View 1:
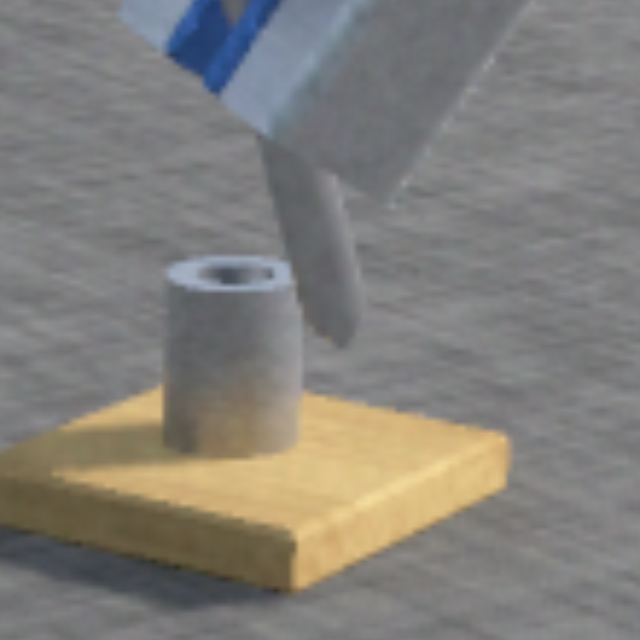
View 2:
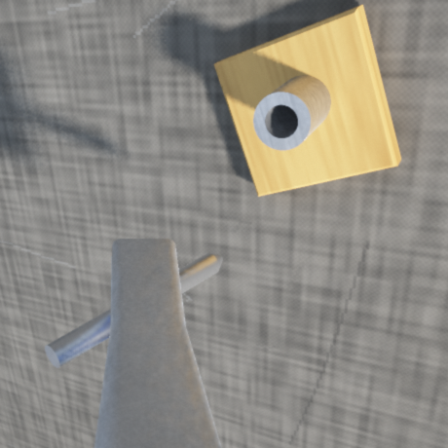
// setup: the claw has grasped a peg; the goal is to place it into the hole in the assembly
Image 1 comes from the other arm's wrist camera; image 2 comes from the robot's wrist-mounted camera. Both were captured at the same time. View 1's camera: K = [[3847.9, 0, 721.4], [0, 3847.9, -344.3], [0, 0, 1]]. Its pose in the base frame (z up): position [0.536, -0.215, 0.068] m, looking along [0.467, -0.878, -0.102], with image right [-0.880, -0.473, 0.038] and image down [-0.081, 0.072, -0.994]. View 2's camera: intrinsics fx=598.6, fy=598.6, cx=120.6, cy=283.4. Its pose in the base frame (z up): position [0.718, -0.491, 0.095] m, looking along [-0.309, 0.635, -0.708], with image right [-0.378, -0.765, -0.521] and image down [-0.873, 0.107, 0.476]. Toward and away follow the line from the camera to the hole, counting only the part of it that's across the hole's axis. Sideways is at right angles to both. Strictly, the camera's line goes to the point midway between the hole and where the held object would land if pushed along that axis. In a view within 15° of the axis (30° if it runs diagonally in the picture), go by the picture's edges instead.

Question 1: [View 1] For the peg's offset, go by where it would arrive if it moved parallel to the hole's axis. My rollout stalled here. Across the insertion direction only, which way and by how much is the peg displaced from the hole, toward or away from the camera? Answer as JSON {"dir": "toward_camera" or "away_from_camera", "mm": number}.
{"dir": "toward_camera", "mm": 28.7}
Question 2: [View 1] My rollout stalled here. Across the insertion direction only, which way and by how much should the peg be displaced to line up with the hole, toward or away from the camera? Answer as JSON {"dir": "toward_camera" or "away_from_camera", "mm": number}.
{"dir": "away_from_camera", "mm": 28.7}
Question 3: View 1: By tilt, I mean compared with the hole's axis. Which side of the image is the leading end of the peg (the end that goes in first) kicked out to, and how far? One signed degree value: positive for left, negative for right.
-14°
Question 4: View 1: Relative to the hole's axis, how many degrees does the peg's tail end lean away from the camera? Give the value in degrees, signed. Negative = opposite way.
-14
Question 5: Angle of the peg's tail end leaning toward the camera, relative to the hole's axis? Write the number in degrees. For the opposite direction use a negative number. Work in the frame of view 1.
14
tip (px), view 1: (343, 342)
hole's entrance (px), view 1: (235, 273)
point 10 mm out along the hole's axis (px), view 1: (238, 143)
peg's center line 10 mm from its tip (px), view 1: (310, 215)
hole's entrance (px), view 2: (281, 121)
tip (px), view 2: (220, 257)
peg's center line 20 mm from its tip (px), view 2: (147, 300)
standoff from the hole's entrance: 3.0 mm
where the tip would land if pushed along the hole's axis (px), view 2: (226, 251)
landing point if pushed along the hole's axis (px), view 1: (341, 386)
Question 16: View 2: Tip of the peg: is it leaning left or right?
Right.
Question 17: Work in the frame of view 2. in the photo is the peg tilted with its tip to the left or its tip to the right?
right
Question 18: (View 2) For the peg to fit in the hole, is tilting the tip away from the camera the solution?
Yes
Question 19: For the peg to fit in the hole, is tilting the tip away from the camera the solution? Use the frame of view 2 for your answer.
Yes
